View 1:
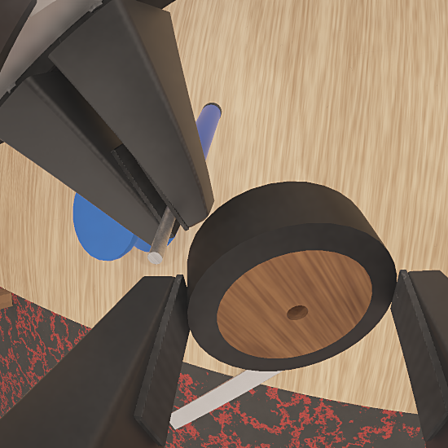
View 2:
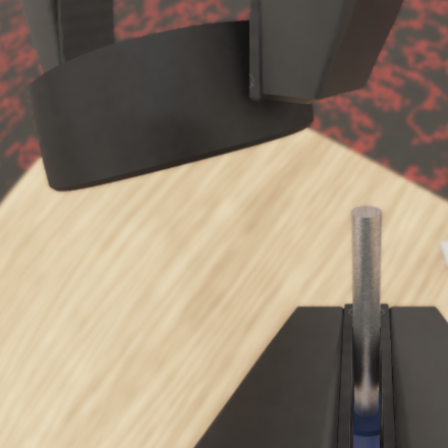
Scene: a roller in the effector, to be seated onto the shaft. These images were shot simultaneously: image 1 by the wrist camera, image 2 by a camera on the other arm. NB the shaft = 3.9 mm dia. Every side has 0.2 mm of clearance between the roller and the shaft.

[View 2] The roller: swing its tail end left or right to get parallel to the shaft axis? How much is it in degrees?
Right, 5 deg

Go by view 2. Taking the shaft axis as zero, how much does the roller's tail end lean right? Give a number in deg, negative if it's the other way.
-5

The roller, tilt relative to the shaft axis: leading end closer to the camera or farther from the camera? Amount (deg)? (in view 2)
Closer, 6 deg

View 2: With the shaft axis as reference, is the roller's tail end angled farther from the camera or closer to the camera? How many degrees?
Farther, 6 deg

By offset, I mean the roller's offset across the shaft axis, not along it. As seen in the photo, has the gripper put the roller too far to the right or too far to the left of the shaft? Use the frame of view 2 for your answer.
It has put it too far to the left.

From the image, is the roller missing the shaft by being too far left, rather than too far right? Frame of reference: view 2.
Yes

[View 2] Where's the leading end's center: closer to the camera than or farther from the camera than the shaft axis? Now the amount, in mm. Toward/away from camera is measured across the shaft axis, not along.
Farther, 19.3 mm
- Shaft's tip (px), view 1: (154, 258)
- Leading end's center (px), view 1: (281, 263)
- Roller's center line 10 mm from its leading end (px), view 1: (291, 295)
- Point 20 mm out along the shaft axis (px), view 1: (136, 319)
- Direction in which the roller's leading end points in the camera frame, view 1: [-0.21, -0.61, 0.77]
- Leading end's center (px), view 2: (180, 149)
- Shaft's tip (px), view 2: (366, 211)
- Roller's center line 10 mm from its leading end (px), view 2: (169, 86)
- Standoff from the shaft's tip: 5.8 mm
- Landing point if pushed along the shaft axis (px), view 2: (186, 184)
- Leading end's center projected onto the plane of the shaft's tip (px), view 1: (280, 247)

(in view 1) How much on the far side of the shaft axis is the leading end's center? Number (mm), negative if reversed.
-8.4
